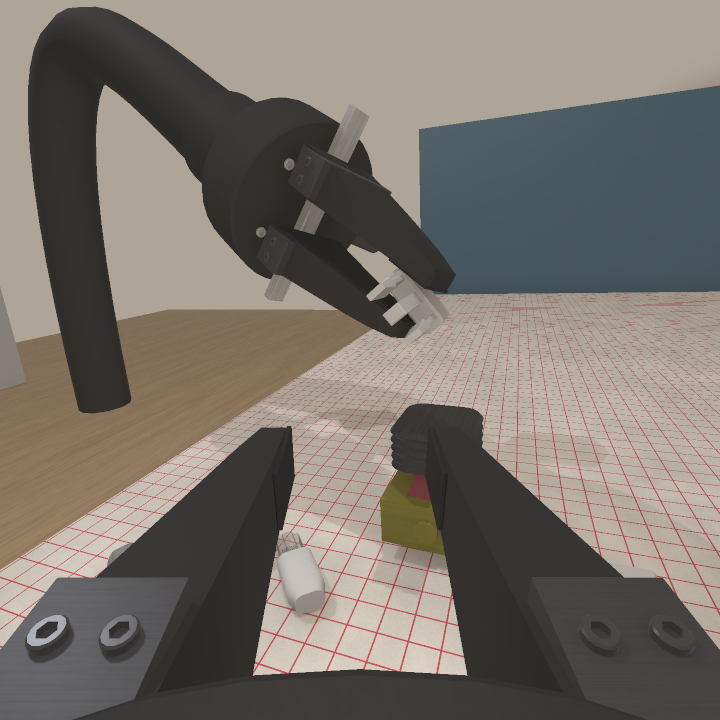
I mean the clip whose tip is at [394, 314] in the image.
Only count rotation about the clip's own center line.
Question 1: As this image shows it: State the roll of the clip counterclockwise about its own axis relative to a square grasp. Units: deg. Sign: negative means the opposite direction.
-18

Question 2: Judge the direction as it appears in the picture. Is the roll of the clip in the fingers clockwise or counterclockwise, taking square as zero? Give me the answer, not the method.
Clockwise

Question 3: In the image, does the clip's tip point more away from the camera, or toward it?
Toward

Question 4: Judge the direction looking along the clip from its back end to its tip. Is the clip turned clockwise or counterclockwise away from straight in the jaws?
Counterclockwise

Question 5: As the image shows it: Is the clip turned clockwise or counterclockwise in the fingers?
Clockwise
